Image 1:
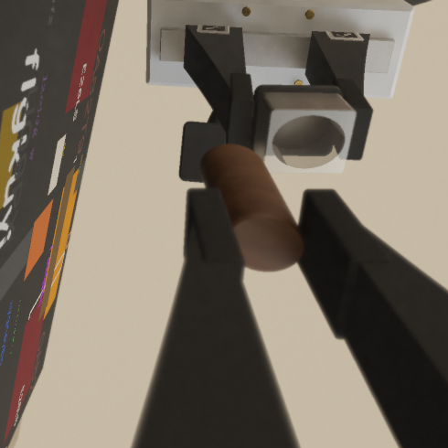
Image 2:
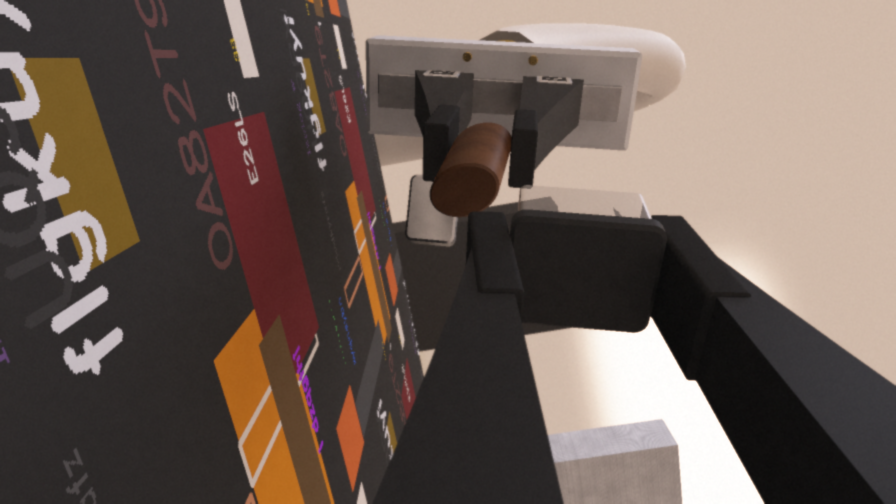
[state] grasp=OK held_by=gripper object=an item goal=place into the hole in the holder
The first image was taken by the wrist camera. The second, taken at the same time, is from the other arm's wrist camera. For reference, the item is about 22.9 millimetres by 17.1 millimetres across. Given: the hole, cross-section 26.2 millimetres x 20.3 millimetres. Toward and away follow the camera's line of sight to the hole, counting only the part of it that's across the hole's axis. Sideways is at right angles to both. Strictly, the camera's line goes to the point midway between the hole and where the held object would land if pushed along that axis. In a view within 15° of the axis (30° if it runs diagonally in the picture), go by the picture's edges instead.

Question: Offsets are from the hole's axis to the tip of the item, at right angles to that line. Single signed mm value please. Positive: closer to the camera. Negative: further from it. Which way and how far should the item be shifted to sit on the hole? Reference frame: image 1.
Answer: -19.1
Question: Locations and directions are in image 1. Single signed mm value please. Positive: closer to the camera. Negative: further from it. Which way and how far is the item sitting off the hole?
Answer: 19.1
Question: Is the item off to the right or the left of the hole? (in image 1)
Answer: It's off to the left.
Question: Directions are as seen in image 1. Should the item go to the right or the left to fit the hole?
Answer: It should go to the right.
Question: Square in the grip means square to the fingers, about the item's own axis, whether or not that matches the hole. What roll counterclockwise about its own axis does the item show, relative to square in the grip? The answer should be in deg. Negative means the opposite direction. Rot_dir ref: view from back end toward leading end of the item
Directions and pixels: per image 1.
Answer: -30
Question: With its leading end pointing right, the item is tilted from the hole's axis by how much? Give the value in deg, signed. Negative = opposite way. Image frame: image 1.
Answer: -1
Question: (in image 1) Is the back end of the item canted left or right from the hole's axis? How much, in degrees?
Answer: 1 deg right
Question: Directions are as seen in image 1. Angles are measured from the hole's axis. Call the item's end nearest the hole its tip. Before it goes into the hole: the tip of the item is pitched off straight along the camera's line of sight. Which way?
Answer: Toward the lens
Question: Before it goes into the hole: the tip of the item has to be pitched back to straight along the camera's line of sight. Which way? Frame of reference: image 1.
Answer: Away from the lens
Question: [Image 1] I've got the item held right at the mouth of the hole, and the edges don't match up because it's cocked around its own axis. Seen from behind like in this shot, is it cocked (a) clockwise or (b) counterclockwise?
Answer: a
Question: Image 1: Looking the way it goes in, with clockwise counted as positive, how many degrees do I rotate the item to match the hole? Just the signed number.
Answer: -30
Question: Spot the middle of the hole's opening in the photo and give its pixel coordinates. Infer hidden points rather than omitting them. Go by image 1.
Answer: (308, 142)
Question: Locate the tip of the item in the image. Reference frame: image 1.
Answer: (233, 170)
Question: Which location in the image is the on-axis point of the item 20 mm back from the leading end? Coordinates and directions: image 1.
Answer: (248, 205)
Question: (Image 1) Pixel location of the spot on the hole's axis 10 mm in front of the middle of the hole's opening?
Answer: (316, 153)
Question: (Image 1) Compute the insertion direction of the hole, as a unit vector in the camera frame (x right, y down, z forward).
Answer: [-0.03, -0.52, 0.85]
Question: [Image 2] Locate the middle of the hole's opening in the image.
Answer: (575, 233)
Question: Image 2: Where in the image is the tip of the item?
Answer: (463, 191)
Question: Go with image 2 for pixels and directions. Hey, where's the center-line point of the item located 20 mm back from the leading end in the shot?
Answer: (473, 166)
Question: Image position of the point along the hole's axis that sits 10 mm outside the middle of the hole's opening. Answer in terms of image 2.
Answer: (573, 217)
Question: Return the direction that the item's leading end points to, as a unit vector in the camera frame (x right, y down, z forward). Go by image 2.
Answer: [-0.19, 0.50, -0.85]
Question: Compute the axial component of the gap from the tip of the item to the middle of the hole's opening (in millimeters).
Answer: 29.1
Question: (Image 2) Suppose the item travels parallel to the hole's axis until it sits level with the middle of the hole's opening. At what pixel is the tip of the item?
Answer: (452, 232)
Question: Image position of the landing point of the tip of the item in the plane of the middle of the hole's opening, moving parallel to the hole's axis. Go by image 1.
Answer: (220, 134)
